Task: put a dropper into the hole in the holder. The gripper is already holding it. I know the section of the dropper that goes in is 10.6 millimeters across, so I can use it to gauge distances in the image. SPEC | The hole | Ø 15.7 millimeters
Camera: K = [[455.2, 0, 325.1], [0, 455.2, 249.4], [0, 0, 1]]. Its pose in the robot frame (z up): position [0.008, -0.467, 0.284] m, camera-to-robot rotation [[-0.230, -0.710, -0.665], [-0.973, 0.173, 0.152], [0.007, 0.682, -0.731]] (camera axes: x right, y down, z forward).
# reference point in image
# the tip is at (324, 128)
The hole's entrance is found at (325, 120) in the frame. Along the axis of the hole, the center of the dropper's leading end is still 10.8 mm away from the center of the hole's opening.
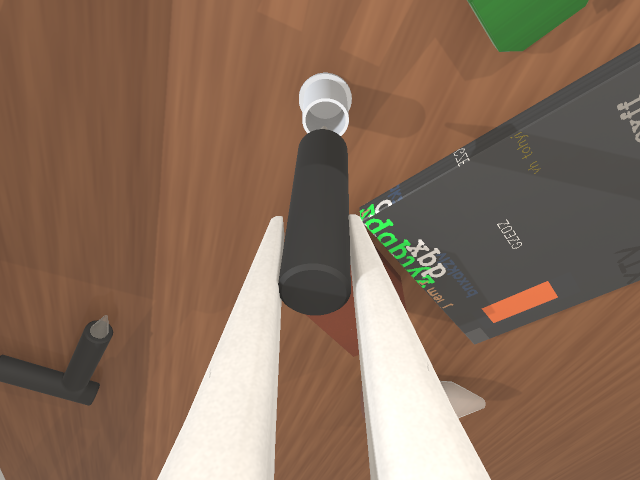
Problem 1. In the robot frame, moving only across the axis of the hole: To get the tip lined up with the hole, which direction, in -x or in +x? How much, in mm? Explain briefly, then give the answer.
Move right ≈ 0.5 mm, along [-0.22, -0.98, 0.00]
Move away from the camera ≈ 2.3 mm, along [-0.98, 0.22, 0.00]
x: 0.5 × -0.22 + 2.3 × -0.98 = -2.4 mm
Final answer: 2.4 mm -x

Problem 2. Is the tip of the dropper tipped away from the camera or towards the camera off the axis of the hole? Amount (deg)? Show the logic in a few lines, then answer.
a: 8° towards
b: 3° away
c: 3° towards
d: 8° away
Tip at (324, 128)
50 mm back along its center line: (319, 207)
If it were straight, that would be at (325, 213)
The difference has a component of 6.4 px towards the camera
At about 2.76 px/mm, that's 6.4 / 2.76 = 2.3 mm
Its tail end leans asin(2.3 / 50) = 3° that way, so its tip points away from the camera
Final answer: b

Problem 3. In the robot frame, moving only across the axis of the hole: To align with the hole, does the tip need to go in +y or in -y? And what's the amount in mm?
0.0 mm

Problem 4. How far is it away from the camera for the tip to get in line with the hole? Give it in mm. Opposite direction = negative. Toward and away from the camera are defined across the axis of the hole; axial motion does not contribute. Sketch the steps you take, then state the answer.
Tip at (324, 128), hole at (325, 120)
Gap along the axis ≈ 10.8 mm
Pushed straight in, it lands at (324, 115)
Its miss has a component of 5.6 px towards the camera
Scale that way ≈ 2.4 px/mm
Offset = 5.6 / 2.4 = 2.3 mm
Final answer: 2.3

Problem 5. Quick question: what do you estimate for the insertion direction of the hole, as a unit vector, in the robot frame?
[0.00, 0.00, -1.00]

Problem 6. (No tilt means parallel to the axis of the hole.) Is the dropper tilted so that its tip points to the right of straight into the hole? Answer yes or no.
yes

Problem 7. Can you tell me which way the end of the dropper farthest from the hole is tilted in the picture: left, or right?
Left

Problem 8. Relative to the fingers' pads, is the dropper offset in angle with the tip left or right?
right

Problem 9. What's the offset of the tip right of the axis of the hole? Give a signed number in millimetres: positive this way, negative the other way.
-0.5

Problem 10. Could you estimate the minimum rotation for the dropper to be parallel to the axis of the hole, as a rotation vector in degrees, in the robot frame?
[1, -3, 0]
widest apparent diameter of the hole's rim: 40 px
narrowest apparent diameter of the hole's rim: 37 px
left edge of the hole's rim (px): (305, 120)
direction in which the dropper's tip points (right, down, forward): [0.03, -0.65, 0.76]
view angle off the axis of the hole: 27°
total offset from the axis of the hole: 2.4 mm
